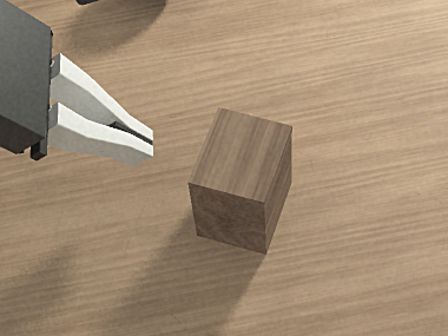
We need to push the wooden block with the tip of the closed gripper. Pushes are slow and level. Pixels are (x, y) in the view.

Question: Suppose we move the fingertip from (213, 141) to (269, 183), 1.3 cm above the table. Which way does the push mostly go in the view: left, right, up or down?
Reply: right

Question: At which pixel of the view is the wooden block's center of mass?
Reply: (242, 182)

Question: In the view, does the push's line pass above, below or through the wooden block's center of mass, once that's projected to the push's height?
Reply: Above it

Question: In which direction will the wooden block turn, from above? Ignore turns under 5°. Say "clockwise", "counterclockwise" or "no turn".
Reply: clockwise
